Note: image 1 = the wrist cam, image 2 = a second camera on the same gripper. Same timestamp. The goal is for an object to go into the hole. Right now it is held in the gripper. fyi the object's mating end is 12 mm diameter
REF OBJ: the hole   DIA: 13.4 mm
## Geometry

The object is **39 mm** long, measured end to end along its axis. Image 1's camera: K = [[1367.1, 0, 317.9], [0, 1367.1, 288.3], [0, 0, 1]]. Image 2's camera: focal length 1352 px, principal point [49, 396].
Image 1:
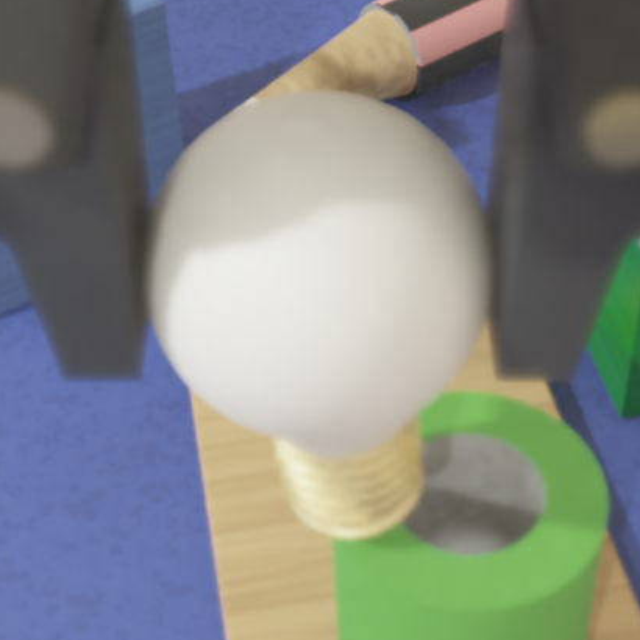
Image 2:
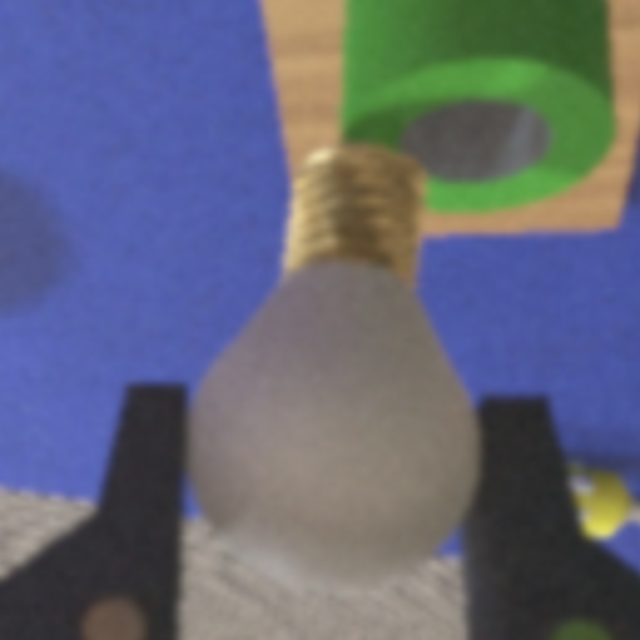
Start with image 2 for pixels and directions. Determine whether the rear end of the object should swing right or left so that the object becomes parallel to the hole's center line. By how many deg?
Right, 5°
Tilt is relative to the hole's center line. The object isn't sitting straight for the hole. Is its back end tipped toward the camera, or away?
Away
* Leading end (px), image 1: [353, 480]
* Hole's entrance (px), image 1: [467, 492]
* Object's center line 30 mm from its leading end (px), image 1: [312, 233]
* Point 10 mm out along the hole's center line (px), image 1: [472, 415]
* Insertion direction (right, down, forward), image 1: [0.04, 0.73, 0.68]
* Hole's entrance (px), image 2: [474, 143]
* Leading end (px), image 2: [362, 174]
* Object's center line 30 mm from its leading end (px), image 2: [324, 486]
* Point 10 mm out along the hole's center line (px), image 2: [475, 238]
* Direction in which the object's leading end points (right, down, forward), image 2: [0.18, -0.93, 0.32]
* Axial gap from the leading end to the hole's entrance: 3 mm
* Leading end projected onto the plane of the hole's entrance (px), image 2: [362, 144]
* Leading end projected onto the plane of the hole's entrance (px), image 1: [354, 504]
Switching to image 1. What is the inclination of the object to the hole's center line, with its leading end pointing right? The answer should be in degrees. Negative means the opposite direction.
4
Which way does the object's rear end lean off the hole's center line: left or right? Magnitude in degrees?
Left, 4°
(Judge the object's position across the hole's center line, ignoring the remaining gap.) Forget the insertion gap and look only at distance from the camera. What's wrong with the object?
Too close to the camera.
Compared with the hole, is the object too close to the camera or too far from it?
Too close
